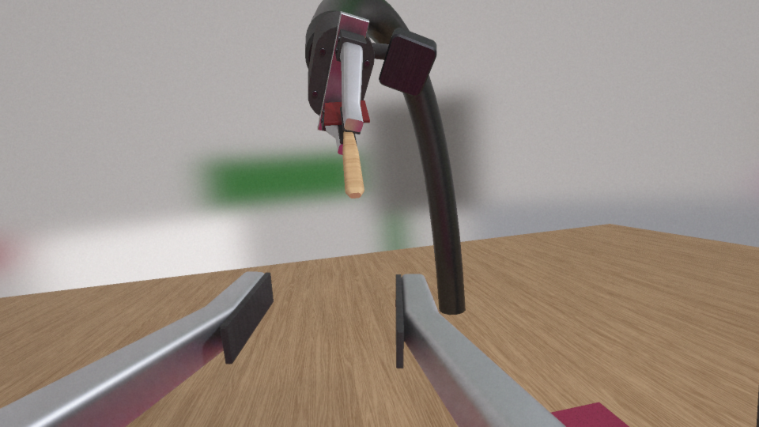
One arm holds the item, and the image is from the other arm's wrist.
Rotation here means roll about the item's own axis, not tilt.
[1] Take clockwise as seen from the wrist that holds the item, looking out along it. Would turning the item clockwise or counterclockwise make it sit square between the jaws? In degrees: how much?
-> 18° counterclockwise

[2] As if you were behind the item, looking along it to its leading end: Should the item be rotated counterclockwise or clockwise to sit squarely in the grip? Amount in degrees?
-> 18° counterclockwise

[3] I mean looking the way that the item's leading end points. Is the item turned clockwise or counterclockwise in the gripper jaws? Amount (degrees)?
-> 18° clockwise
